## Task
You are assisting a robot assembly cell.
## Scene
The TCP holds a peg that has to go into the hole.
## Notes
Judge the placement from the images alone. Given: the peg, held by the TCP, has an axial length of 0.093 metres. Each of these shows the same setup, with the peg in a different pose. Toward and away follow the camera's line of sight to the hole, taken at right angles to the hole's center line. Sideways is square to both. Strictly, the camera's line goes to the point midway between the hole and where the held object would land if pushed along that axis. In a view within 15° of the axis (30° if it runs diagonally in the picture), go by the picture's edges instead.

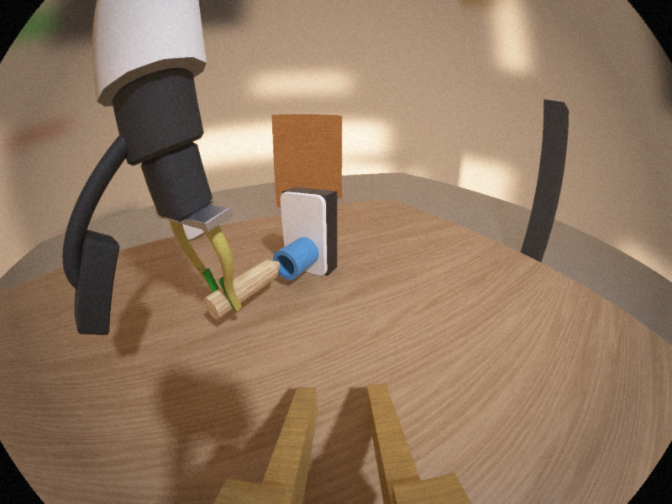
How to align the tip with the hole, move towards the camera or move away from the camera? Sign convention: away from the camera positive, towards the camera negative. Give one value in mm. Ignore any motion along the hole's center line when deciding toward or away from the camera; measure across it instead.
-2
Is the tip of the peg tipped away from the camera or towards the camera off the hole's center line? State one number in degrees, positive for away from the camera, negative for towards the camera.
-1
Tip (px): [278, 264]

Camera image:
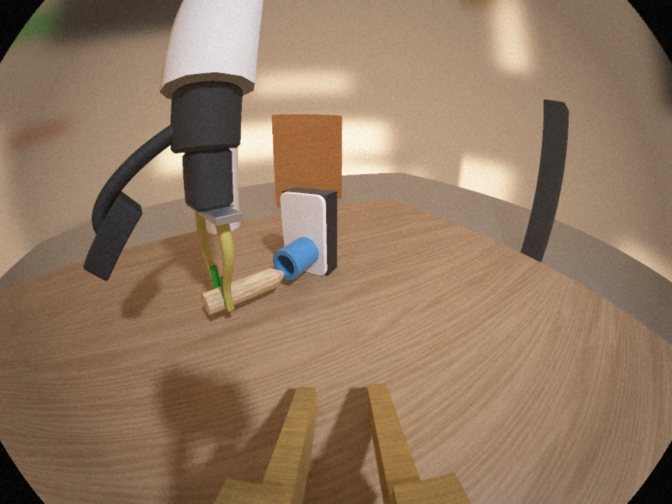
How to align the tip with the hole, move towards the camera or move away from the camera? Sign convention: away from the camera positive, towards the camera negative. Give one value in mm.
-6
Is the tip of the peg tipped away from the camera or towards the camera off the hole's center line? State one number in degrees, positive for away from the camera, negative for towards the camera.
-9
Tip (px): [282, 273]

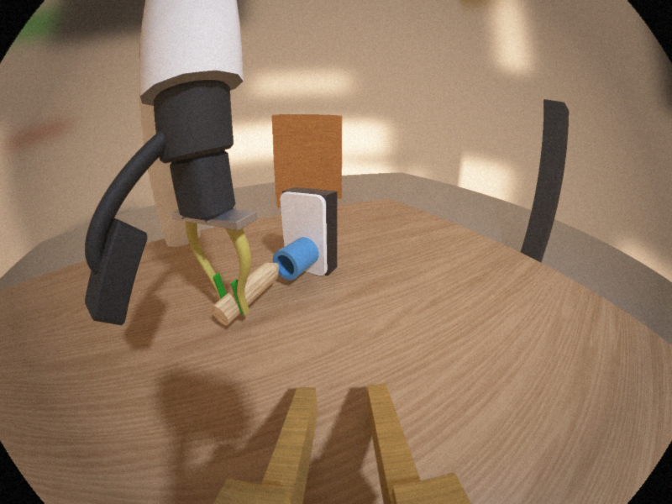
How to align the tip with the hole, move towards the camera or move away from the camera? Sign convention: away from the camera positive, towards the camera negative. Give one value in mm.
-11
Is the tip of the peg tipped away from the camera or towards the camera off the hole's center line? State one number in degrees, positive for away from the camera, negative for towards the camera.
2
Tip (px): [276, 265]

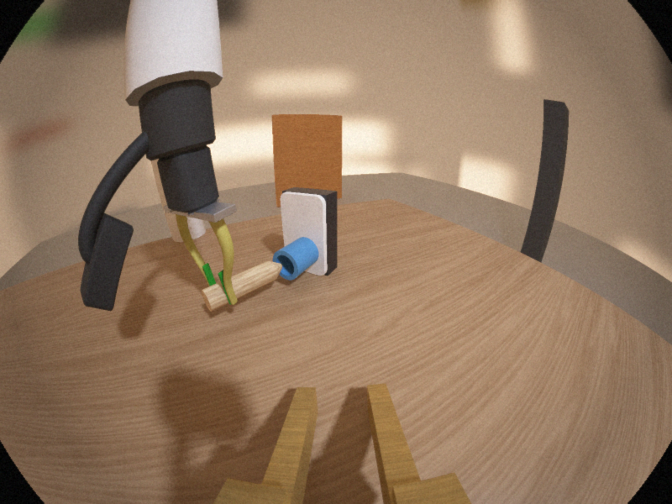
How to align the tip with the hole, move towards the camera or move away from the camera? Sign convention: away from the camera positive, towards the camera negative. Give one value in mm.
-6
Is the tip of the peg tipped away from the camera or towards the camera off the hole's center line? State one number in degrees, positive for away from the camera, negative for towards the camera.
-9
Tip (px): [280, 266]

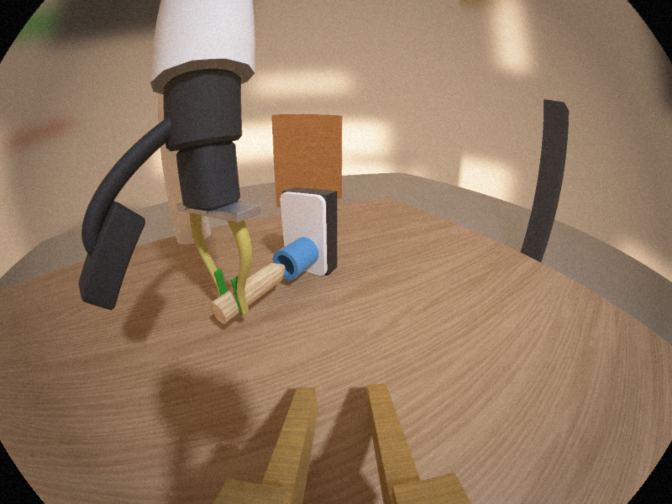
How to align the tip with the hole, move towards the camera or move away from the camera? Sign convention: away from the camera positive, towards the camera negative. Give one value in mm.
0
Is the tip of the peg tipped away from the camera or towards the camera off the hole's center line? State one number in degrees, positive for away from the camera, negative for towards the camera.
0
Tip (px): [282, 267]

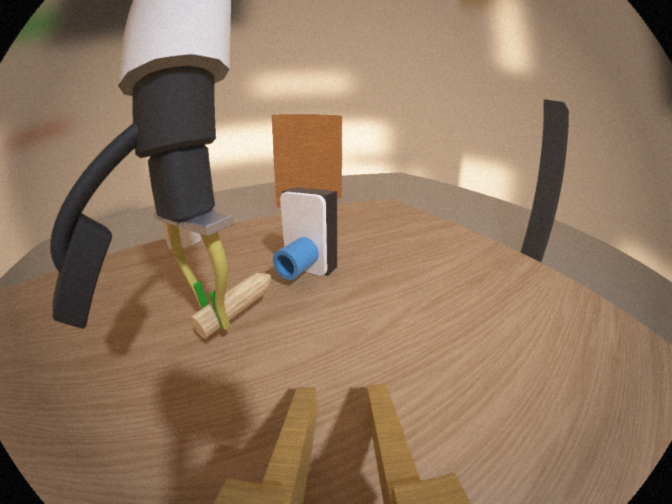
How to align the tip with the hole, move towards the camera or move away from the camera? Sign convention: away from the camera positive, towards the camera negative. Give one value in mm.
0
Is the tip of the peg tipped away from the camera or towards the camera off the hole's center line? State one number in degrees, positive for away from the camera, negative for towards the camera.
0
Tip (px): [269, 276]

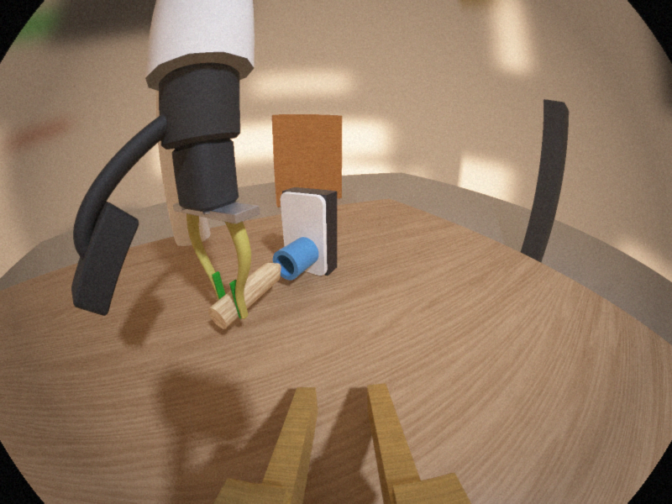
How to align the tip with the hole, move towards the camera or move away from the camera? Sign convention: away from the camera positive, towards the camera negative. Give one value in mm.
2
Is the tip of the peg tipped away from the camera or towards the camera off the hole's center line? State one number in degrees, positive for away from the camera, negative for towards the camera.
2
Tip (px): [278, 266]

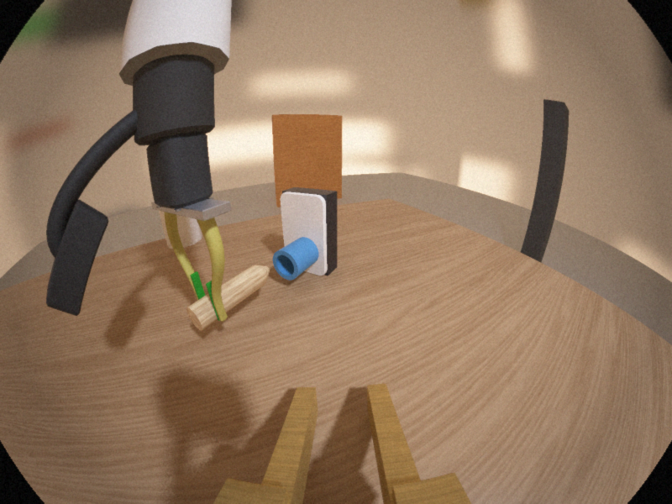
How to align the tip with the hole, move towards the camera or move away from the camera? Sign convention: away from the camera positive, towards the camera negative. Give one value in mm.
4
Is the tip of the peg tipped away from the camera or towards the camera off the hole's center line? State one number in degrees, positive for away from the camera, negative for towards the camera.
0
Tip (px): [267, 269]
